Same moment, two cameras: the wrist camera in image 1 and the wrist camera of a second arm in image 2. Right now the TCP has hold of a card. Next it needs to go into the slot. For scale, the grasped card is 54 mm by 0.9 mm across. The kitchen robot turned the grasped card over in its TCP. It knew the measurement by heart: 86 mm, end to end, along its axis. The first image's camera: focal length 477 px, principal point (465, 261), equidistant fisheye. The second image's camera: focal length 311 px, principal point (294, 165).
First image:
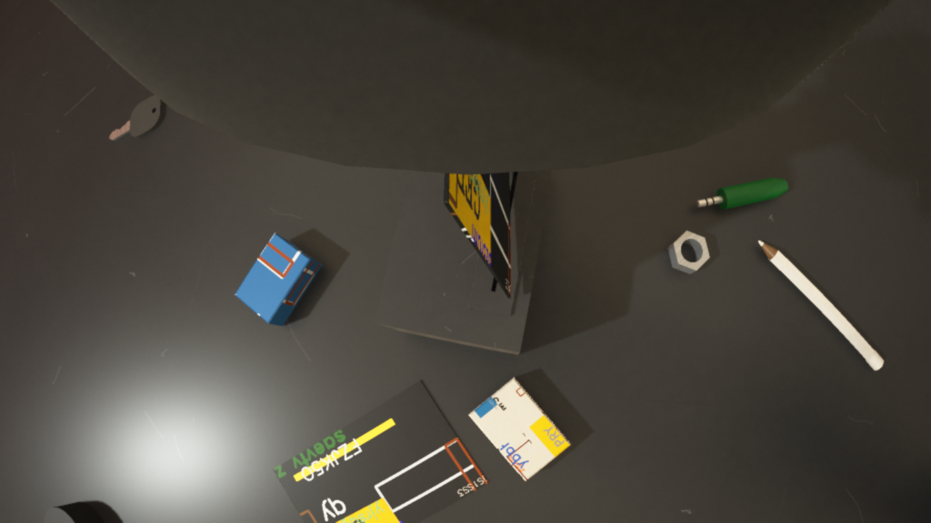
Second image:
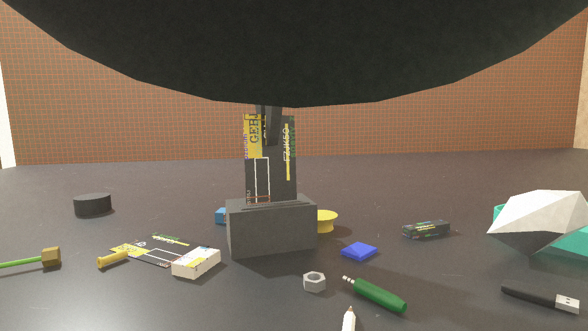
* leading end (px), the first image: (509, 220)
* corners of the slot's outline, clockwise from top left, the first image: (518, 148), (522, 148), (495, 289), (491, 288)
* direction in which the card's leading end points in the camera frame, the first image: [0.21, 0.25, 0.95]

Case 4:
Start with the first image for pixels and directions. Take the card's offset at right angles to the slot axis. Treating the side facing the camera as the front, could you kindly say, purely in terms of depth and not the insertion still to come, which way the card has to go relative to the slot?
Toward the back
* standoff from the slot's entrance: 2.2 mm
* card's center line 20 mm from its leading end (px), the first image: (501, 199)
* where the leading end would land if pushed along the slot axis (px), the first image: (509, 222)
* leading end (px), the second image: (272, 202)
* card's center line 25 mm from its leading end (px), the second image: (271, 176)
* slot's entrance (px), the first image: (507, 215)

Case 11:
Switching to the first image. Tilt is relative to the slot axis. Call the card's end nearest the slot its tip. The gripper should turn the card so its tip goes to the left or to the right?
So the tip goes to the left.

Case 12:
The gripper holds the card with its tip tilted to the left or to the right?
The tip is tilted to the right.
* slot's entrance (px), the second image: (274, 203)
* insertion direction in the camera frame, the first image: [0.09, 0.21, 0.97]

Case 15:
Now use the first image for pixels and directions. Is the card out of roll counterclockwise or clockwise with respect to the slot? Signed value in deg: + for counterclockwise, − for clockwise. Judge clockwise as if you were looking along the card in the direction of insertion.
10.9

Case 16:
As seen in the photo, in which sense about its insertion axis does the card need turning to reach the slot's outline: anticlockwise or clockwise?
clockwise
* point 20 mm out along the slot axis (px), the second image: (274, 183)
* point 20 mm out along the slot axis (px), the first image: (507, 196)
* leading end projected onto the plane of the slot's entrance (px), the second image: (272, 204)

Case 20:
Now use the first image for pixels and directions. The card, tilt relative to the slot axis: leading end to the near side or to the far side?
near side

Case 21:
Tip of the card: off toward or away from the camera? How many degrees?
Toward, 2.5°
